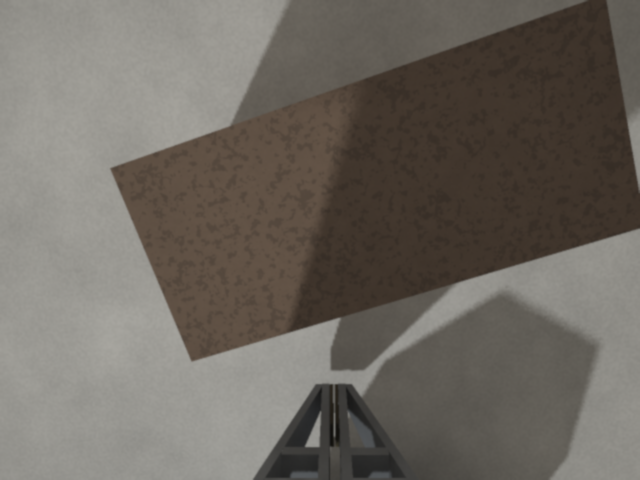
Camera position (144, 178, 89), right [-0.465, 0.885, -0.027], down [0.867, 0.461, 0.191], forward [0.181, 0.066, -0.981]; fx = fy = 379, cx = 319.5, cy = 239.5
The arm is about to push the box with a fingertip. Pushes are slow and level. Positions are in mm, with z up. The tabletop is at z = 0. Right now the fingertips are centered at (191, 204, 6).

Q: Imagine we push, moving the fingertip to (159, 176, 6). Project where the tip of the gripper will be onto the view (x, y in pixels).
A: (288, 221)

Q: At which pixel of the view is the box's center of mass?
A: (362, 188)

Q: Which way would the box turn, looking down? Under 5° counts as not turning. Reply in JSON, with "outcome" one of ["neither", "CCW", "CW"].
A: {"outcome": "CW"}
